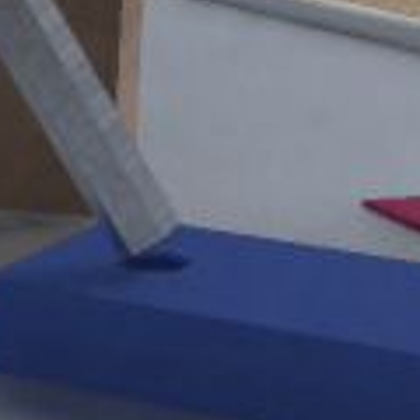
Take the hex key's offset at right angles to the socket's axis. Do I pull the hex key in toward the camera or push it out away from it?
Push it out away from the camera, 3.6 mm.
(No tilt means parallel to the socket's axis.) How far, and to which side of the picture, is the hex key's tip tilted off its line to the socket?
33° to the right
